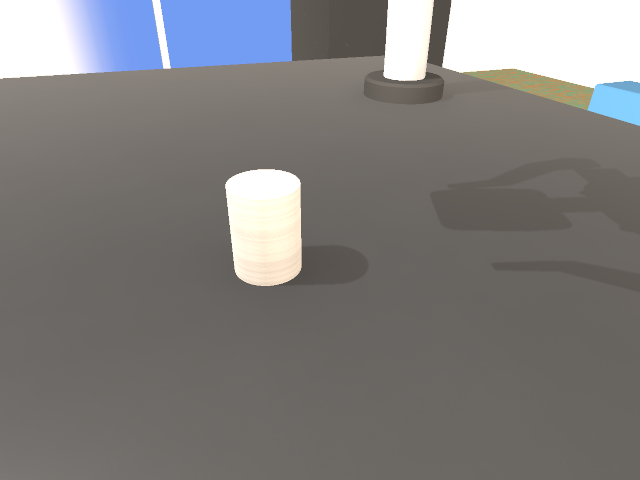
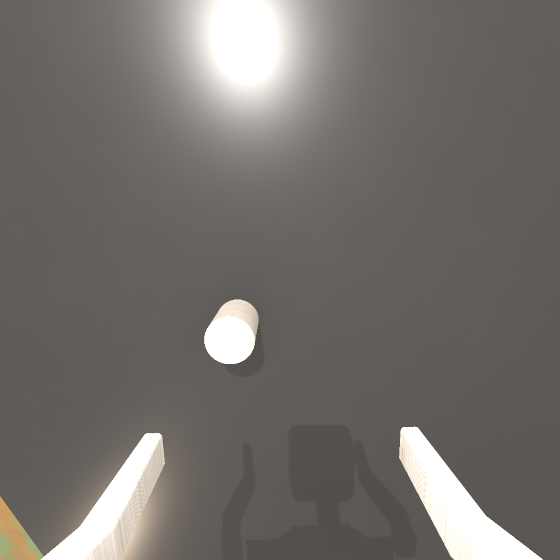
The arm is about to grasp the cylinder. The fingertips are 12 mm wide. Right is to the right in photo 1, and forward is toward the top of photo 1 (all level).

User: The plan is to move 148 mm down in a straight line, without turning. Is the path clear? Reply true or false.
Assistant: false
